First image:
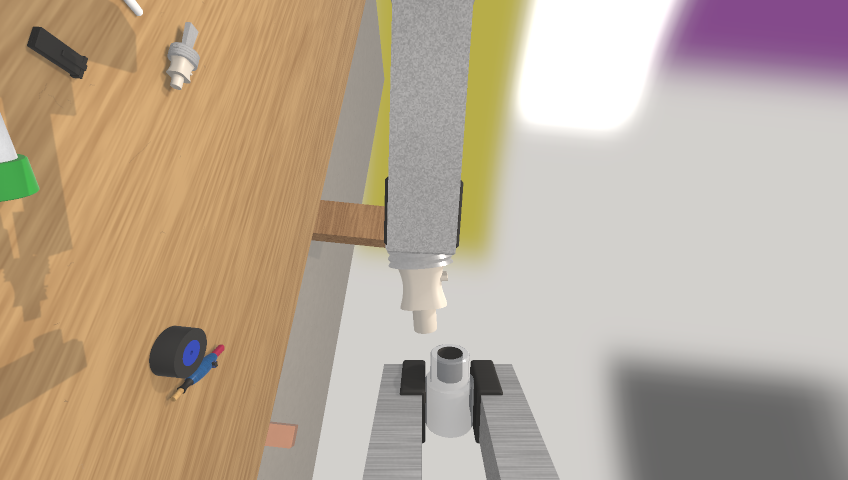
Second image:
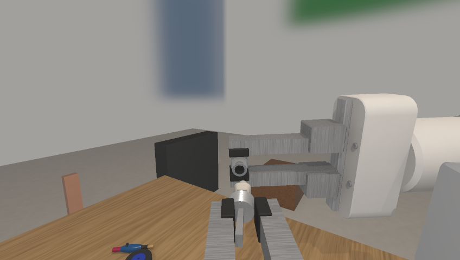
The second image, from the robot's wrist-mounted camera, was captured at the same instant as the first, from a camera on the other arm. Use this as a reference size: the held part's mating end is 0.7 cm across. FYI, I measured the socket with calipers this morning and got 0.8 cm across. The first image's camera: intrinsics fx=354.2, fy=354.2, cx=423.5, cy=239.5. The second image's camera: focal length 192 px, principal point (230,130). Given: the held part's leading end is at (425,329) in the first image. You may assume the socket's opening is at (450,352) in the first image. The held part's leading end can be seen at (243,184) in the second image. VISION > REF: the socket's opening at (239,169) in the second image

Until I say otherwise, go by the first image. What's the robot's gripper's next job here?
Swing the held part's rear end 4° right and 4° closer to the camera, pivoting on its tip. Shift the held part 8 mm right and 3 mm farther from the camera. Then push it straight in.
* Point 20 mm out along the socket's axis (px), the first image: (450,291)
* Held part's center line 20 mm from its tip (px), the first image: (420,264)
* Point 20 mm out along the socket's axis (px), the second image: (240,183)
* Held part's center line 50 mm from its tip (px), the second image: (239,240)
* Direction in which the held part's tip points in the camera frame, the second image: [0.11, -0.34, 0.93]
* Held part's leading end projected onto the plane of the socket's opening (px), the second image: (242,178)
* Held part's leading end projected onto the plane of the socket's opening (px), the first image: (425,356)
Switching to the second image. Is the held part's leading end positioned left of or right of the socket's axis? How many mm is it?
Right, 2 mm
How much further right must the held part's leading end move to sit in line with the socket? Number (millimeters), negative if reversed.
-2
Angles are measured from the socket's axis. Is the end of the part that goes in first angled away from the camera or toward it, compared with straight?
toward
